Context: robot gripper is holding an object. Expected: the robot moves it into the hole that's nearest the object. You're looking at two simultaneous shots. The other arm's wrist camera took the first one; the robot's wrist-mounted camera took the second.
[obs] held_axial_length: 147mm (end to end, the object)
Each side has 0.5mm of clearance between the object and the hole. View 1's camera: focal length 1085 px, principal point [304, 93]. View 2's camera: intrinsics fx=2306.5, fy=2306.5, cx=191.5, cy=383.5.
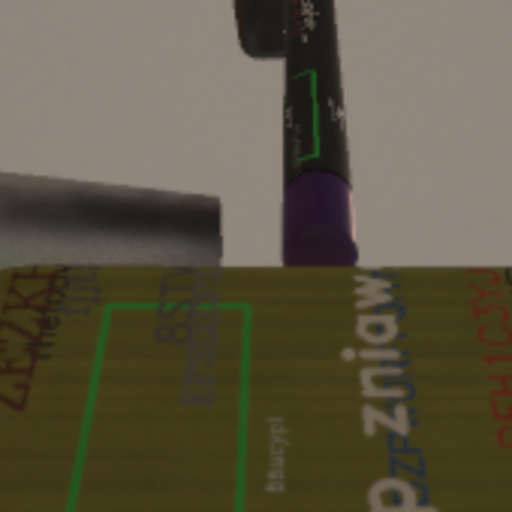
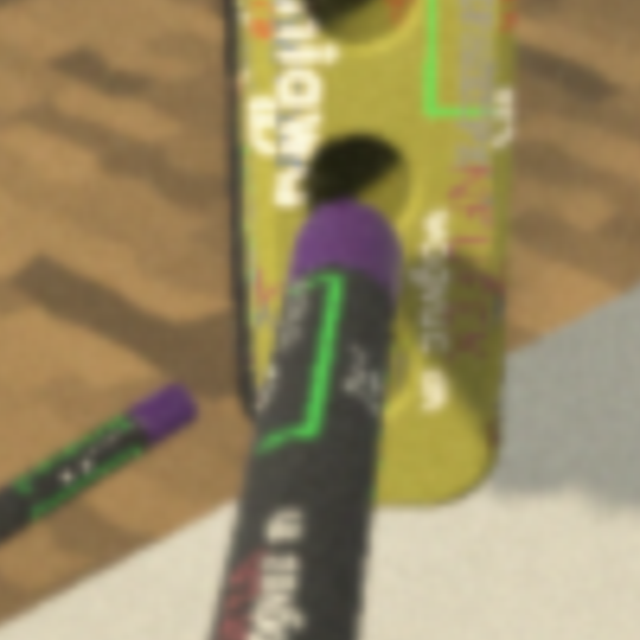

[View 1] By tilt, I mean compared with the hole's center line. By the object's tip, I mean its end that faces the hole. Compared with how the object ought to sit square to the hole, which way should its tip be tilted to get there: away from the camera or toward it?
Away from the camera

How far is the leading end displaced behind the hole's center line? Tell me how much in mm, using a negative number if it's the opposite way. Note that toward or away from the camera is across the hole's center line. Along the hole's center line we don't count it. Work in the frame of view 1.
2.2

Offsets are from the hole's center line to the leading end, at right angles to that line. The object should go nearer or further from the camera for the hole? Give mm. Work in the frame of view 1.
Nearer, 2.2 mm.

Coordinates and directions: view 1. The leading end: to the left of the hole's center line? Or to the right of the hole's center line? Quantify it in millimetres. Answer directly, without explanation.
1.3 mm right

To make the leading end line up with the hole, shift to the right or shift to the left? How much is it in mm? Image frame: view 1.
1.3 mm left

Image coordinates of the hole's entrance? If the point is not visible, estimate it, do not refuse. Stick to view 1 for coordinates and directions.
[312, 353]

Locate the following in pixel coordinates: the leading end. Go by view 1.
[320, 260]

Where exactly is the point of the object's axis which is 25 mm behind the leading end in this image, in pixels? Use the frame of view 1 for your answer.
[316, 160]

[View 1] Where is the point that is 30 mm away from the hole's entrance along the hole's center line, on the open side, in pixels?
[307, 183]

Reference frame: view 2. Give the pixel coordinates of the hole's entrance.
[359, 189]

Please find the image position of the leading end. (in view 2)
[348, 248]

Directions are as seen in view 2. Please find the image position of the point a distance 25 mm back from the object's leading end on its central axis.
[328, 370]

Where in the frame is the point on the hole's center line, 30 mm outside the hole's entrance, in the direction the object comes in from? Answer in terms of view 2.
[384, 321]

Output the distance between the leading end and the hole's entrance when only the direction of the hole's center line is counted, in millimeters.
17.3

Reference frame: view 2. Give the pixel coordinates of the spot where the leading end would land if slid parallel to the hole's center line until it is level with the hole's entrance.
[336, 176]

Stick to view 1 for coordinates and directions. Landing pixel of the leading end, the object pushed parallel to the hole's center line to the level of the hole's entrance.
[324, 366]

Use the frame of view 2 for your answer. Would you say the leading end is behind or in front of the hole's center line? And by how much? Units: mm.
1.7 mm in front
